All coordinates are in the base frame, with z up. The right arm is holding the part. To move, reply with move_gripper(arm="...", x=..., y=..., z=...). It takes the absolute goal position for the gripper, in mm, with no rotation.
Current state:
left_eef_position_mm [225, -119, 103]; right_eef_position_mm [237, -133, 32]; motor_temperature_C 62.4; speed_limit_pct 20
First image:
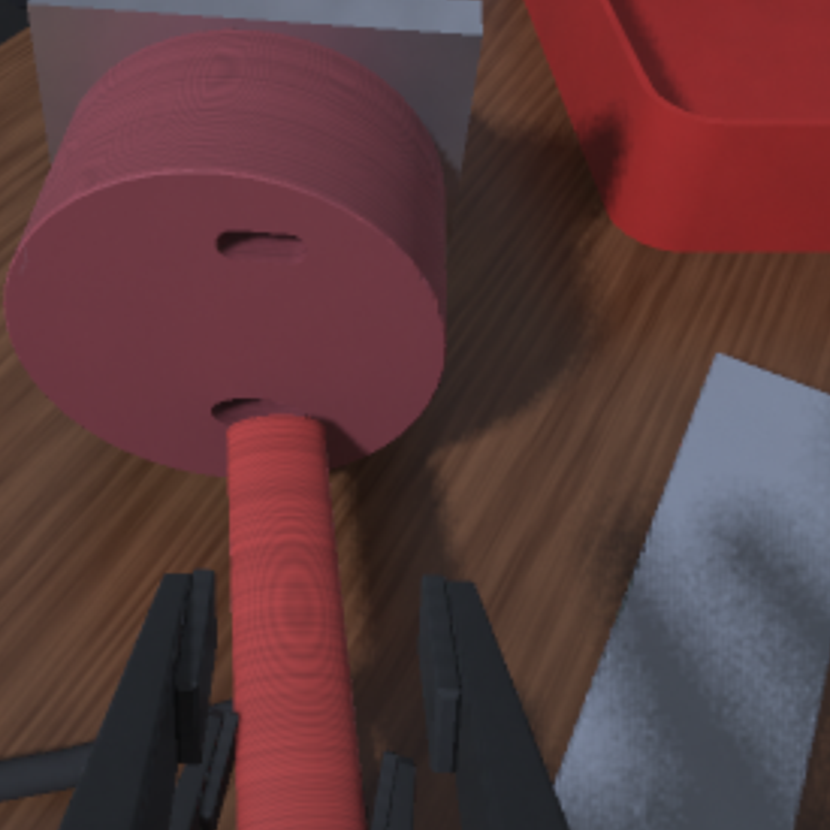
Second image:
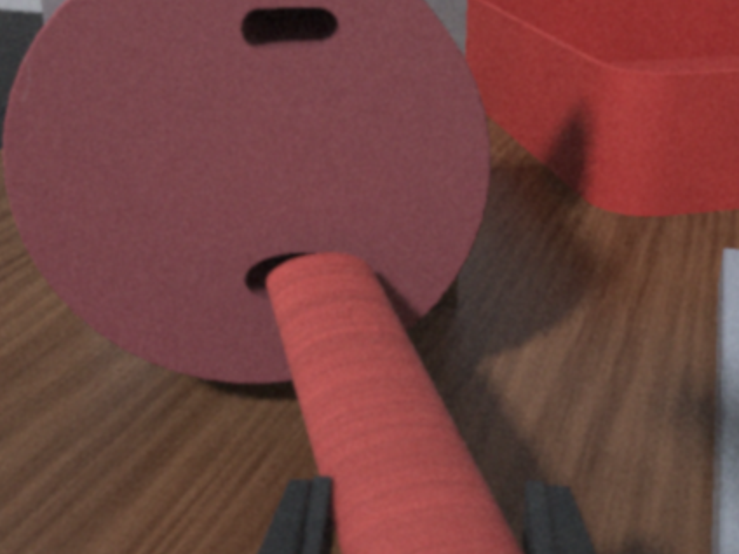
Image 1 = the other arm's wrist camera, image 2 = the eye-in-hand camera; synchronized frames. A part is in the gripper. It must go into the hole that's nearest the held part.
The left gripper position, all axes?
[225, -119, 103]
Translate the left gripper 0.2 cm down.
move_gripper(arm="left", x=225, y=-119, z=101)
